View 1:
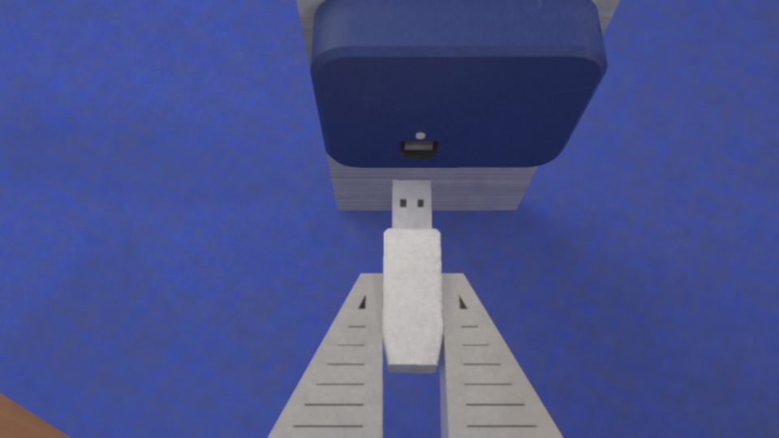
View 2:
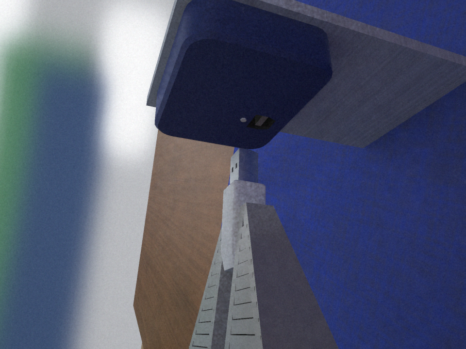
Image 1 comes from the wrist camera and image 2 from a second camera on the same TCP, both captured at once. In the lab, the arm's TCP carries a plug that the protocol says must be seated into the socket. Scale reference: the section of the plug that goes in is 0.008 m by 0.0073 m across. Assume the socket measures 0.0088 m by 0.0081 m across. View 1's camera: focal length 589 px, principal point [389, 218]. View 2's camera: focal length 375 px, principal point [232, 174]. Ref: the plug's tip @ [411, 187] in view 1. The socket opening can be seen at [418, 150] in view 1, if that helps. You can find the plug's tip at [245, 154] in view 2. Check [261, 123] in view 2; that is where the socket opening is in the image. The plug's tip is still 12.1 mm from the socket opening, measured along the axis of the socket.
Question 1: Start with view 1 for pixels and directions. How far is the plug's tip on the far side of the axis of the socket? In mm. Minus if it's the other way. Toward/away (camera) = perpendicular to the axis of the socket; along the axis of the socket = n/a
-6
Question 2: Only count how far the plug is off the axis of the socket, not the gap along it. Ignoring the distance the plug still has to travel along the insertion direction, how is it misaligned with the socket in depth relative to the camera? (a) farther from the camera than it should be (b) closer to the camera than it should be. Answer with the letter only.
b
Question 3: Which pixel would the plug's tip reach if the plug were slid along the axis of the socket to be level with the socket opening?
[410, 138]
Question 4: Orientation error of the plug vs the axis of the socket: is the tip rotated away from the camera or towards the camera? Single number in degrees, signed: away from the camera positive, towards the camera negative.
1.9
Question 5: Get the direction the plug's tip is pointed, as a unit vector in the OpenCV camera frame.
[0.01, -0.91, 0.42]
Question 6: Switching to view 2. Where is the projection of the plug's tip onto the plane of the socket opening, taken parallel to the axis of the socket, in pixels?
[244, 123]
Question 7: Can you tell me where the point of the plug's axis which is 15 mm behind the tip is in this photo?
[244, 196]
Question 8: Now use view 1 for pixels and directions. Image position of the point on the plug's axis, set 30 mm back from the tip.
[411, 324]
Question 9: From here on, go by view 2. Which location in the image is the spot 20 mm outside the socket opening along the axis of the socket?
[263, 175]
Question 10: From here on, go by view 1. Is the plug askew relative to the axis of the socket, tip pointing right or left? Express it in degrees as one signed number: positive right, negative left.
0.6
